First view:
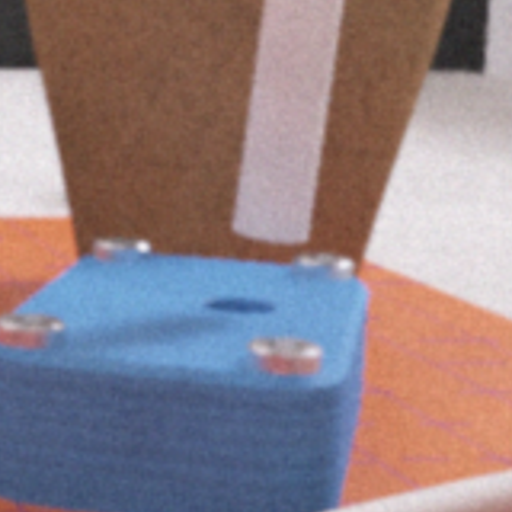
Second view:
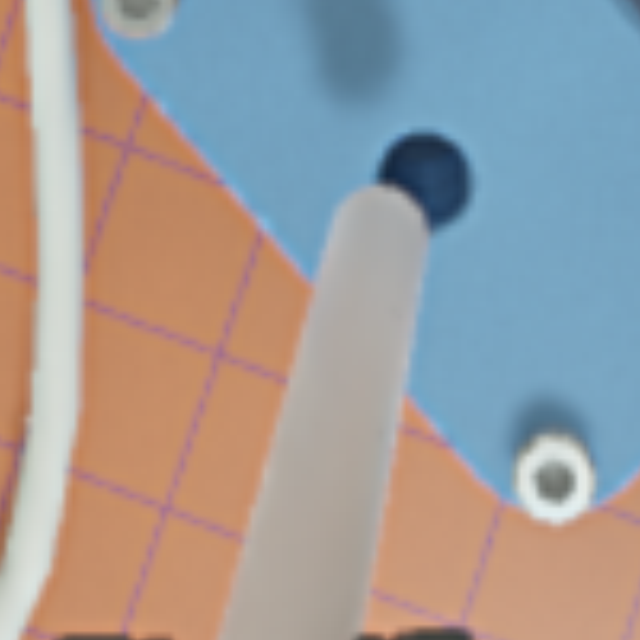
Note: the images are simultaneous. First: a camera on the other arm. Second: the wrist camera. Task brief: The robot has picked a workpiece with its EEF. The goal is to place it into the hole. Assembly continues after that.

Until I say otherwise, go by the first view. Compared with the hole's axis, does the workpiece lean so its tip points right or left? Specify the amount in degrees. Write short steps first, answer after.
Tip at (269, 232)
20 mm back along its center line: (297, 42)
If it were straight, that would be at (281, 40)
The difference has a component of 16.2 px right
At about 10.02 px/mm, that's 16.2 / 10.02 = 1.6 mm
Its tail end leans asin(1.6 / 20) = 5° that way, so its tip points left
Answer: Left, 5 deg

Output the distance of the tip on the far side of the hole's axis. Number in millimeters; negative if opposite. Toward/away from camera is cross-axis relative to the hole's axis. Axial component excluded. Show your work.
The first view: tip at (269, 232), hole at (238, 305)
The second view: tip at (379, 237), hole at (424, 181)
Let g be the gap along the axis, d the offset away from the first view's camera, and s the offset to the right in the first view
s ≈ 2.8 mm
In the first view it looks 7.7 mm out along the axis: 0.98 g + 0.19 d = 7.7
In the second view it looks -3.6 mm across the axis (right is positive): 0.72 d - 0.69 s = -3.6
Solving: g = 8.3 mm, d = -2.3 mm
Answer: -2.3

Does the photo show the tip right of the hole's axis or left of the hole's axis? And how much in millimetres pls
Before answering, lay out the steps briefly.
Tip at (269, 232), hole at (238, 305)
Gap along the axis ≈ 8.3 mm
Pushed straight in, it lands at (265, 311)
Its miss has a component of 27.3 px right
Scale that way ≈ 9.71 px/mm
Offset = 27.3 / 9.71 = 2.8 mm
Answer: Right, 2.8 mm

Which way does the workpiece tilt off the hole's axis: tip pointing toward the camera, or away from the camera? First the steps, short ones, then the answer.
If it were straight, the workpiece would be seen about 81° from end-on
It's seen about 78° from end-on
Its tail end leans 81 - 78 = 3° toward the camera, so its tip points away from the camera
Answer: Away
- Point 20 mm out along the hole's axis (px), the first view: (249, 117)
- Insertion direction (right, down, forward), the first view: [-0.04, 0.99, 0.12]
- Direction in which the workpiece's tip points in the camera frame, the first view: [-0.10, 0.98, 0.20]
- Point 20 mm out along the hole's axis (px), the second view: (428, 309)
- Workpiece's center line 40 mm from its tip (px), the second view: (301, 591)
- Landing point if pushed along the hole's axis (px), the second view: (380, 188)
